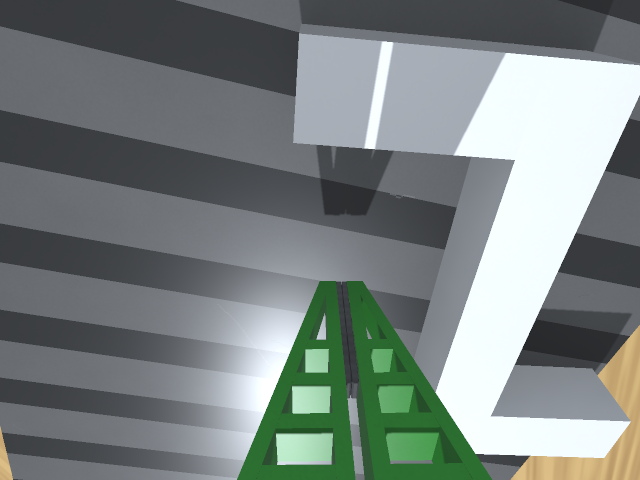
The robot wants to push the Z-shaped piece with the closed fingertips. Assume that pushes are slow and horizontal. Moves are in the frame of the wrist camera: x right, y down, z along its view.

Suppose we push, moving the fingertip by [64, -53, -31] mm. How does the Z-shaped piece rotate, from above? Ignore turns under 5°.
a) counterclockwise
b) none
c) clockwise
c

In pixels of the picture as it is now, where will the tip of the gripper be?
[622, 76]

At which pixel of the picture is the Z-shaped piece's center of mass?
[485, 288]

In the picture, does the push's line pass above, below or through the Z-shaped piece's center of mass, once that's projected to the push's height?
Above it
